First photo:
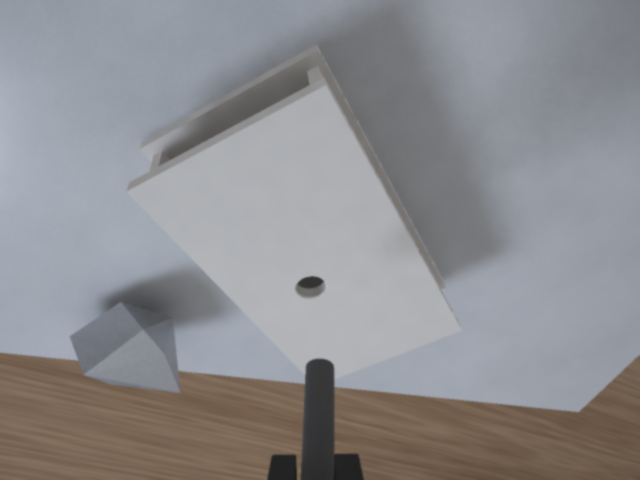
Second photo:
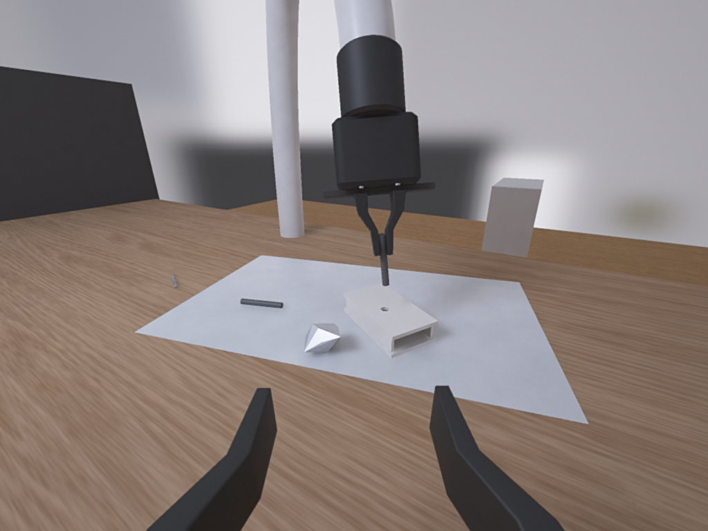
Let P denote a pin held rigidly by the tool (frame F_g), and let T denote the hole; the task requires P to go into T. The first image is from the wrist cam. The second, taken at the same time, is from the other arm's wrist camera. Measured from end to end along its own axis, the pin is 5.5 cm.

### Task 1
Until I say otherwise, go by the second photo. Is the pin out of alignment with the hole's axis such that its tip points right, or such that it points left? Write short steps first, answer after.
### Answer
Tip at [385, 284]
50 mm back along its center line: [382, 239]
If it were straight, that would be at [387, 238]
The difference has a component of 5.4 px left
At about 1.02 px/mm, that's 5.4 / 1.02 = 5.3 mm
Its rear end leans asin(5.3 / 50) = 6° that way, so its tip points right
So: right
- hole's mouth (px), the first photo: [311, 287]
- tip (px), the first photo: [319, 367]
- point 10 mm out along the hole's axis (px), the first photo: [313, 312]
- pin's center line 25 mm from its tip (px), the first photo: [317, 459]
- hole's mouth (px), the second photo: [385, 308]
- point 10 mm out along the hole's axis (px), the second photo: [385, 300]
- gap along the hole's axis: 29.0 mm
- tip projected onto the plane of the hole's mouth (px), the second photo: [384, 308]
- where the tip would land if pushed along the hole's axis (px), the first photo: [311, 287]
